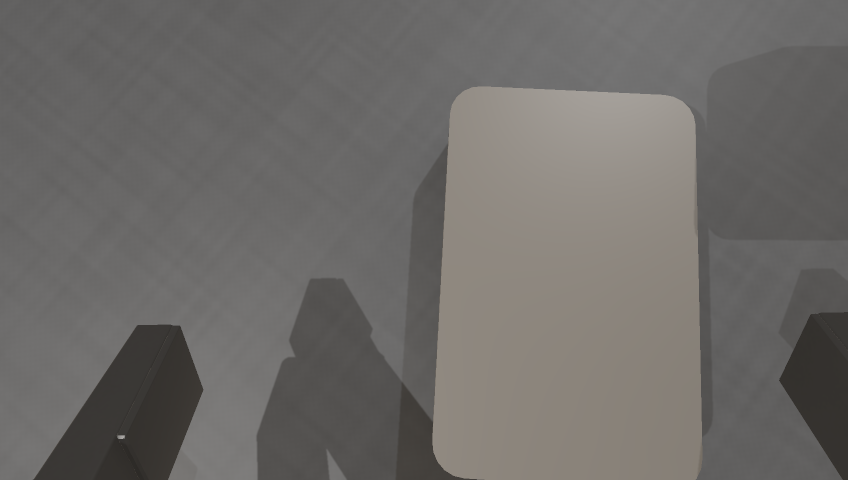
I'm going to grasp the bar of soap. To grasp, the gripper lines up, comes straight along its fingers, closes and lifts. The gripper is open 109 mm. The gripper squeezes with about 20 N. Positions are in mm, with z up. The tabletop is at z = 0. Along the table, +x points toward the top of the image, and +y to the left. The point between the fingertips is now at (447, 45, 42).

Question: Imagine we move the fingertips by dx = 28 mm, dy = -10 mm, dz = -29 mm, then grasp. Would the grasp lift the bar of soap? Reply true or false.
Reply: true

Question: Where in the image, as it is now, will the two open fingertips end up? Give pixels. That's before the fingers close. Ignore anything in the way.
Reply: (290, 233) and (749, 224)

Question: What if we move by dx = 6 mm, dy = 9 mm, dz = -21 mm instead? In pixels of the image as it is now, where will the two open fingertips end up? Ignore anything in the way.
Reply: (192, 329) and (688, 320)

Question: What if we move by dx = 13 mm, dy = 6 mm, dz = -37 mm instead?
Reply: (231, 300) and (670, 292)

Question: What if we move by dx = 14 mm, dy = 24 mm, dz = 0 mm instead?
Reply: (72, 283) and (654, 271)
